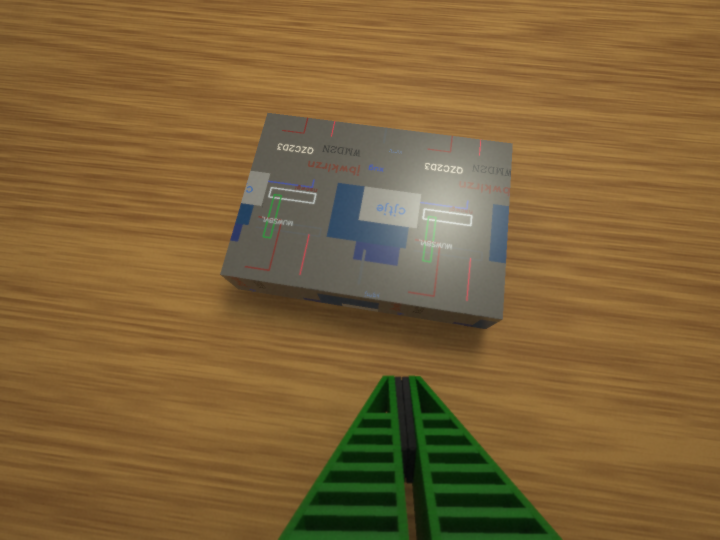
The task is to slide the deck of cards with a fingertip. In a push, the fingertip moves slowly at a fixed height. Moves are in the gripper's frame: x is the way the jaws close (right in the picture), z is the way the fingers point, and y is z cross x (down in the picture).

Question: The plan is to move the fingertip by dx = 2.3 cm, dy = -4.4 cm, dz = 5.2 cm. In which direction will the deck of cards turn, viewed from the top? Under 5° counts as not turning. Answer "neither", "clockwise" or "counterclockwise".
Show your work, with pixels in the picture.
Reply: The push goes from (400, 393) to (455, 204).
In the picture, it goes mostly up.
The center of mass is at (373, 217).
The push's line passes right of the center of mass.
Pushing up, right of the center of mass, turns it counterclockwise.
Answer: counterclockwise
